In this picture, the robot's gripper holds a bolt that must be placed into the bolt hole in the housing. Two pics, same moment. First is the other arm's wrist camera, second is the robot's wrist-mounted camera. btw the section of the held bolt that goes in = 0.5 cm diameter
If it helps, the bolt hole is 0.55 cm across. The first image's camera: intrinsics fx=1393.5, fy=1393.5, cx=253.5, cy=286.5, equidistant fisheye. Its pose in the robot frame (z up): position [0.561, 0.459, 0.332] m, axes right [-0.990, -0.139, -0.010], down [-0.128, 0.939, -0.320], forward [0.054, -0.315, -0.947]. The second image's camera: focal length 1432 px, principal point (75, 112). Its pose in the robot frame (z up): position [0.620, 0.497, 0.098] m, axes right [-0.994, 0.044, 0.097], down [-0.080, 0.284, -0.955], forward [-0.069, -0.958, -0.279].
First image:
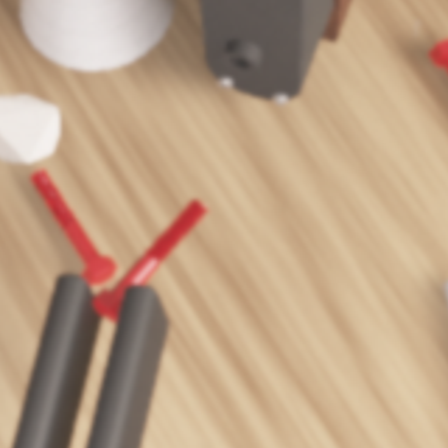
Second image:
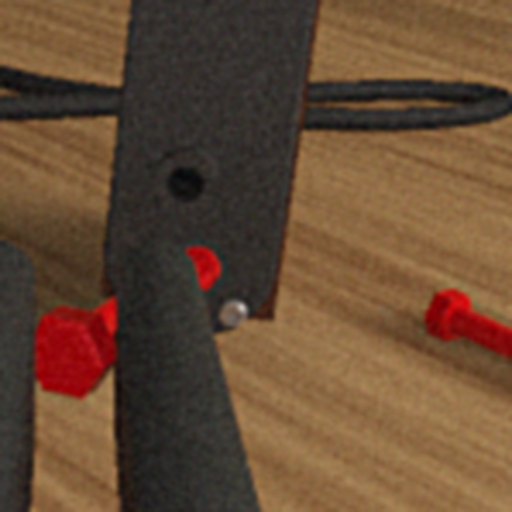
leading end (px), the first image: (200, 205)
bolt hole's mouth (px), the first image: (239, 63)
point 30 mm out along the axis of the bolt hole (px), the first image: (198, 170)
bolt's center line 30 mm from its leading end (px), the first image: (115, 300)
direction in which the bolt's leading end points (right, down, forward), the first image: [0.63, -0.73, 0.27]
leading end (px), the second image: (200, 266)
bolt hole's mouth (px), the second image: (185, 184)
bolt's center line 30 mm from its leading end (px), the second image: (79, 347)
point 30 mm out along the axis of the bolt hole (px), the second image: (168, 259)
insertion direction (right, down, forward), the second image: [0.15, -0.26, 0.95]
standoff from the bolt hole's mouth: 39.4 mm
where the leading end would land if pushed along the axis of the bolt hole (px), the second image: (217, 165)
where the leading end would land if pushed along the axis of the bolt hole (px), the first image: (256, 61)

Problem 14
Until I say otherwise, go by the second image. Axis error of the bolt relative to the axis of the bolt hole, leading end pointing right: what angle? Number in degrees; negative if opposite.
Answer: 20.3

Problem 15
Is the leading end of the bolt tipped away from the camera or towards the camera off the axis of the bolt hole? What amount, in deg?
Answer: away, 0.6°

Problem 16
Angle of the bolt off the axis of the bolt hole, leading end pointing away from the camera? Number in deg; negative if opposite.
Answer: 0.6

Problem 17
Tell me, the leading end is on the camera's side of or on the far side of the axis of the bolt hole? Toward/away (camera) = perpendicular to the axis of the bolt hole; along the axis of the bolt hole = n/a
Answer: camera's side

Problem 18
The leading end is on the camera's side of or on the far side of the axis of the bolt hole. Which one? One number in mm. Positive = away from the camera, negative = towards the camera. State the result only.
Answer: -3.7
